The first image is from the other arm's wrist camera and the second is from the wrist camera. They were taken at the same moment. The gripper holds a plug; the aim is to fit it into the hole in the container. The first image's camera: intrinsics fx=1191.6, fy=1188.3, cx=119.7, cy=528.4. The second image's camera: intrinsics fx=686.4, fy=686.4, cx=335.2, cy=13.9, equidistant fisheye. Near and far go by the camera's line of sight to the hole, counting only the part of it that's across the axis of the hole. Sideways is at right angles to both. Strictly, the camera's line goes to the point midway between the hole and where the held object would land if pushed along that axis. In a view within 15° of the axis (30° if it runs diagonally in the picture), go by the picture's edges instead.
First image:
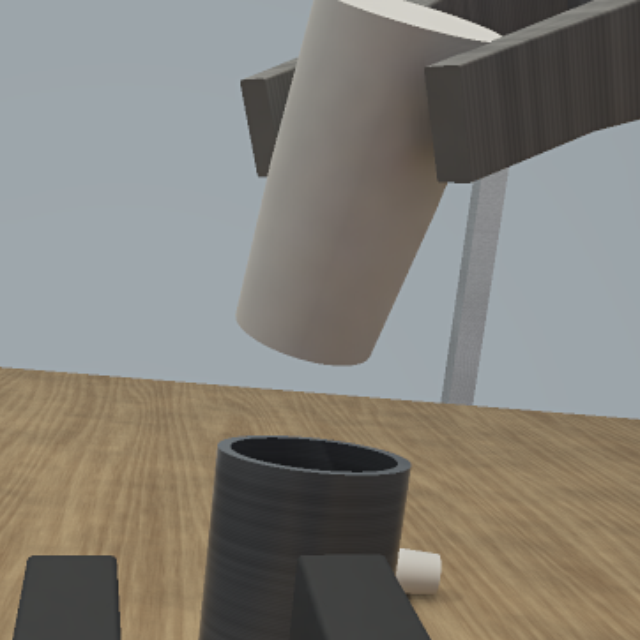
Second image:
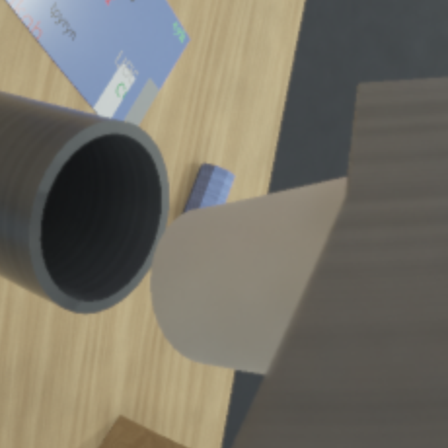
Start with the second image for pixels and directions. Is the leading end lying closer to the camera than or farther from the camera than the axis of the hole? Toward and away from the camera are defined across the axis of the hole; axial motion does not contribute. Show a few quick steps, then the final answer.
The second image: leading end at (209, 286), hole at (106, 219)
The first image: leading end at (303, 333), hole at (313, 453)
Let g be the gap along the axis, d the offset away from the second image's camera, and s the offset downward in the second image
s ≈ 3.4 mm
In the second image it looks 12.7 mm out along the axis: 0.75 g + 0.66 d - 0.02 s = 12.7
In the first image it looks -3.0 mm across the axis (right is positive): -1.0 d + 0.09 s = -3.0
Solving: g = 14.1 mm, d = 3.3 mm
Answer: Farther
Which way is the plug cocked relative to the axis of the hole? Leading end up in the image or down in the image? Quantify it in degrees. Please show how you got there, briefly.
Leading end at (209, 286)
10 mm back along its center line: (283, 284)
If it were straight, that would be at (290, 311)
The difference has a component of 23.8 px up in the image
At about 9.74 px/mm, that's 23.8 / 9.74 = 2.4 mm
Its tail end leans asin(2.4 / 10) = 14° that way, so its leading end points down in the image
Answer: 14° down
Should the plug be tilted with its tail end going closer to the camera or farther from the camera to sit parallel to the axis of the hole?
Farther
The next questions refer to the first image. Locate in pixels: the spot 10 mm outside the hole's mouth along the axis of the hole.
(323, 372)
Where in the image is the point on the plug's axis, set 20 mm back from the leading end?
(356, 174)
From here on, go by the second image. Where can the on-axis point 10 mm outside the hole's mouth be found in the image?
(172, 241)
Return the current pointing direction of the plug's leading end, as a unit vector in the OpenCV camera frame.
[-0.83, 0.25, 0.50]
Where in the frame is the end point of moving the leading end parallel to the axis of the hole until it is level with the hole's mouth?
(114, 252)
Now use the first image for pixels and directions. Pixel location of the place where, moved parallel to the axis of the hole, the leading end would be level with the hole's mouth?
(290, 446)
